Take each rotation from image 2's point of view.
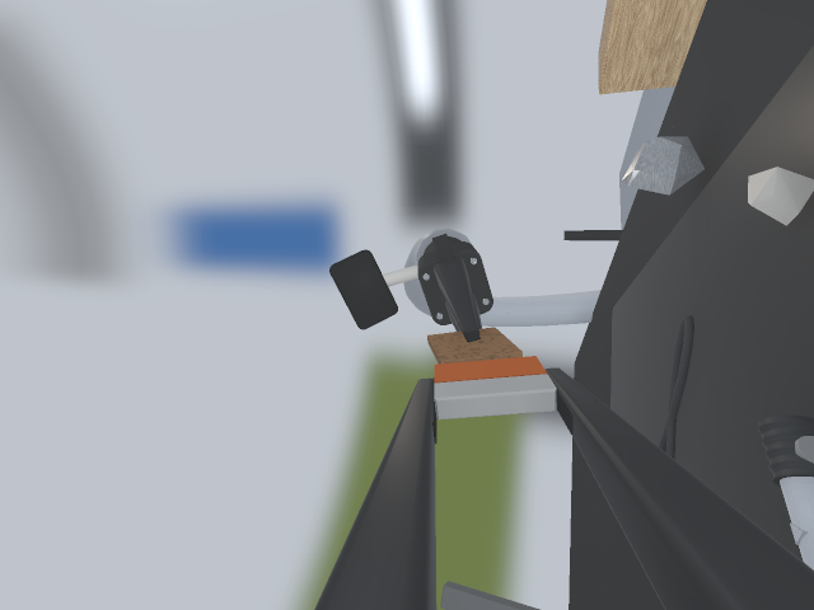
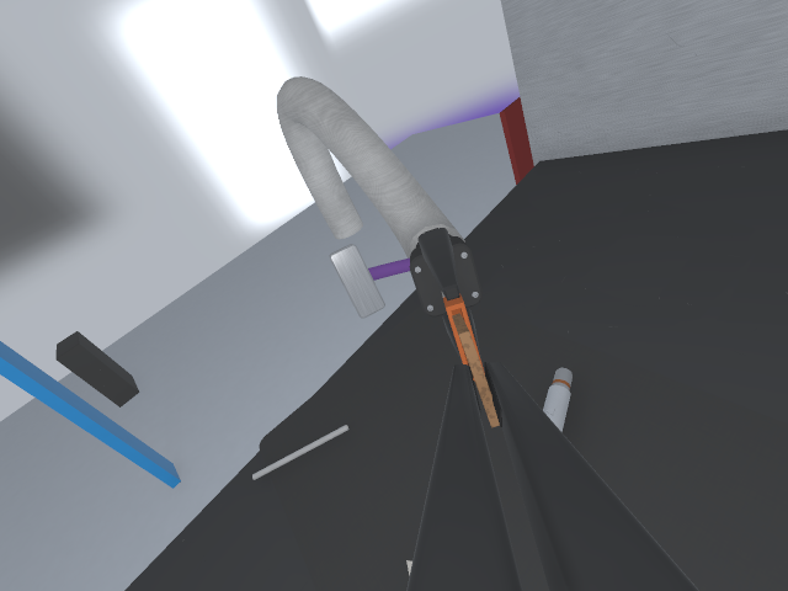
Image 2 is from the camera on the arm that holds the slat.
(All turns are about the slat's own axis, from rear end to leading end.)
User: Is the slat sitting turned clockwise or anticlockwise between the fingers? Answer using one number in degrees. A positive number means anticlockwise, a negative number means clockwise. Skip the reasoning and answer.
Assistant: 15
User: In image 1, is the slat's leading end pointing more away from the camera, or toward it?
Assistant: Toward
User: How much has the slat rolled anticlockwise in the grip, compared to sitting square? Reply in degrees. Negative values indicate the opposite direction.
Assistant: 15
